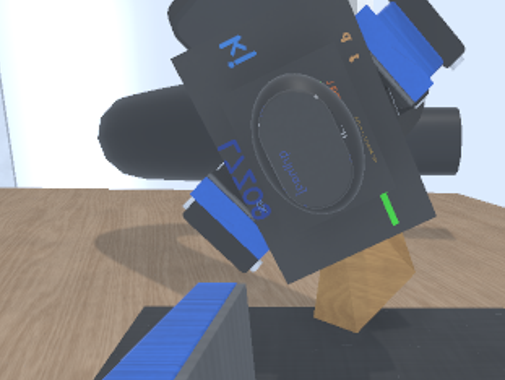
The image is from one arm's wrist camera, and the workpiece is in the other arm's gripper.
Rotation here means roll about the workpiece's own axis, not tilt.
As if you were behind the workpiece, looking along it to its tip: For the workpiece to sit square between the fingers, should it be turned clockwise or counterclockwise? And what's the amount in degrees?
19.9° clockwise
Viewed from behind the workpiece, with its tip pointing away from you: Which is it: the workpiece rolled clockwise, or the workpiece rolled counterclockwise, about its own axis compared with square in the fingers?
counterclockwise
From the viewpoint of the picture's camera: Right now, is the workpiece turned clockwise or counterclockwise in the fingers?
clockwise
